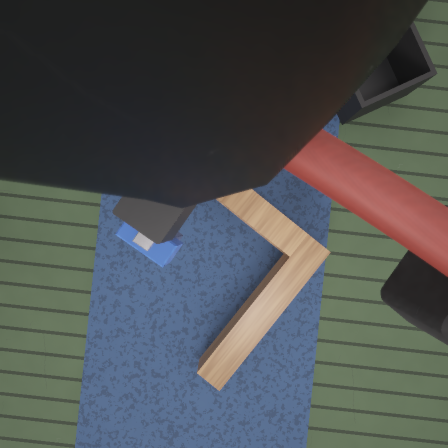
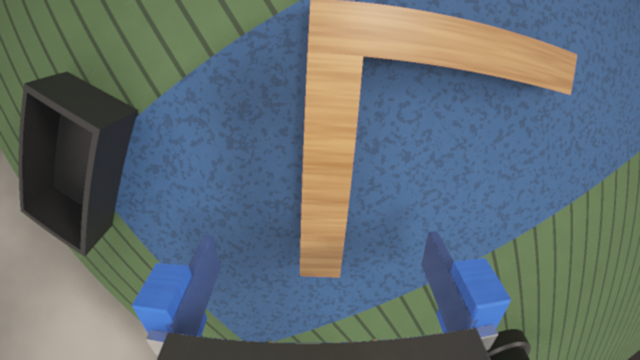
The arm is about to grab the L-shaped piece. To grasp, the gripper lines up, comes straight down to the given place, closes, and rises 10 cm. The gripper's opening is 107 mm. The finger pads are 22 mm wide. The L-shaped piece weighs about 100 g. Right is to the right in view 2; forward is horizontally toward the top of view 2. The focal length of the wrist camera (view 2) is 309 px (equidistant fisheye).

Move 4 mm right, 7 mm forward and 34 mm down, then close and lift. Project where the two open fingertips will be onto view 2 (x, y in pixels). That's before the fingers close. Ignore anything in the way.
(237, 206) and (416, 203)

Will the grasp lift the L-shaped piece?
Yes
